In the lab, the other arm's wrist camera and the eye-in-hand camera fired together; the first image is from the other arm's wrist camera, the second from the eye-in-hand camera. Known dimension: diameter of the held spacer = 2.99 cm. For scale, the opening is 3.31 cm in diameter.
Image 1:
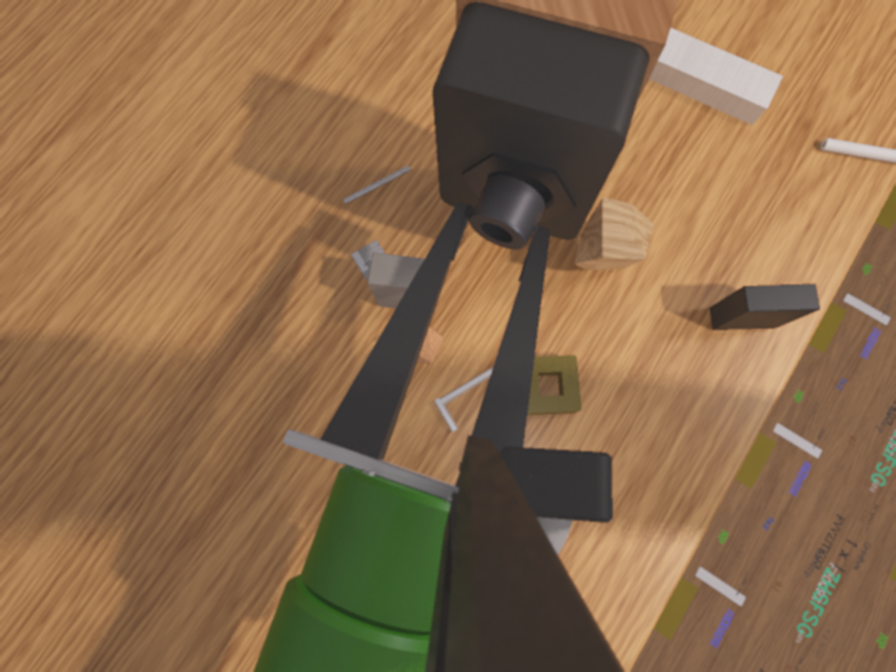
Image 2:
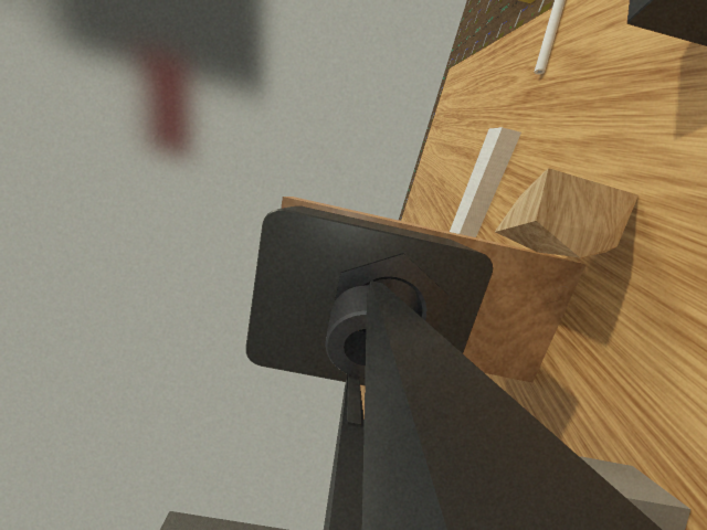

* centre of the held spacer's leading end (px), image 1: [515, 195]
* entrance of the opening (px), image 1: [517, 192]
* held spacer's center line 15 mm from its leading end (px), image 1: [501, 222]
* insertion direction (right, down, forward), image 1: [0.32, -0.93, 0.21]
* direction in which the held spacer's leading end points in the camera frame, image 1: [0.43, -0.88, 0.19]
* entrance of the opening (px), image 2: [387, 313]
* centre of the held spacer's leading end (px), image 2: [365, 316]
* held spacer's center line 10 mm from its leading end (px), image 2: [365, 330]
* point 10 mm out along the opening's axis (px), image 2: [390, 323]
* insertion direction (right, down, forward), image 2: [0.00, -0.25, 0.97]
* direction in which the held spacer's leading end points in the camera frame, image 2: [0.02, -0.37, 0.93]
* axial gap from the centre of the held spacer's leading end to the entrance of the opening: 7.8 mm
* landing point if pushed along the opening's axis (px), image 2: [364, 309]
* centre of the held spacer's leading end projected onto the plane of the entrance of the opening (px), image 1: [520, 180]

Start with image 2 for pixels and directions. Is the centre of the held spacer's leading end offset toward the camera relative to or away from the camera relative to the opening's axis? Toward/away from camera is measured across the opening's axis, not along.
toward

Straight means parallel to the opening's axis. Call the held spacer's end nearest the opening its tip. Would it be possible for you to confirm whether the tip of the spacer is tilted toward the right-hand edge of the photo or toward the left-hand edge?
It is tilted toward the right-hand edge.

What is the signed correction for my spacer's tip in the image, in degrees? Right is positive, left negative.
-2.8°

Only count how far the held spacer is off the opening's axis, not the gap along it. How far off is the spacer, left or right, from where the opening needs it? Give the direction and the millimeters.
10.2 mm left

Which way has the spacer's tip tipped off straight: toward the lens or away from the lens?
Toward the lens, by 6.7°.

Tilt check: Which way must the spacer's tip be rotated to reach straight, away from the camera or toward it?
The tip must be rotated 6.7° away from the camera.
